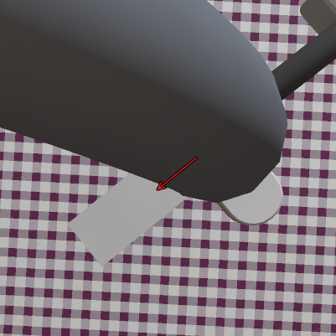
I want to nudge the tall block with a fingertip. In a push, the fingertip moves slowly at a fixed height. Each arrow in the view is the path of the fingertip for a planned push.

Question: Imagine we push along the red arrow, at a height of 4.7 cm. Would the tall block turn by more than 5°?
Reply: No
